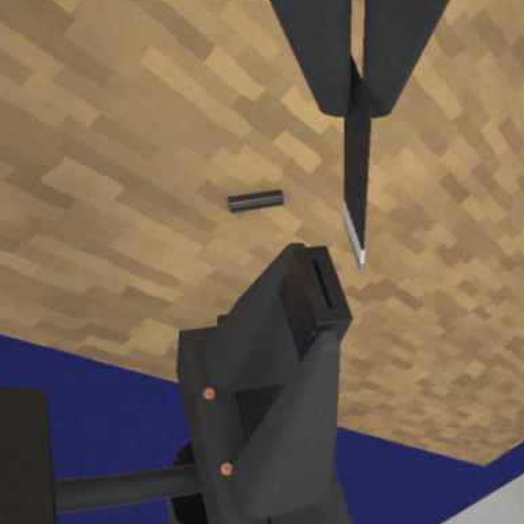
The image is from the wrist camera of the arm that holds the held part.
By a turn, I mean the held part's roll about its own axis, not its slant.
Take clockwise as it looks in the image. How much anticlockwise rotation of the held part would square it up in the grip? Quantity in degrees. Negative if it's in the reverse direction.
-17
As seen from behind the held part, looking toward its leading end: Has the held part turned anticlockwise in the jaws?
yes
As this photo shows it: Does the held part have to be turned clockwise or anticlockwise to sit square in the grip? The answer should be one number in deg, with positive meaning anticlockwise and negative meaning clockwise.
-17
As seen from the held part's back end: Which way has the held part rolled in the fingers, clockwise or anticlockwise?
anticlockwise
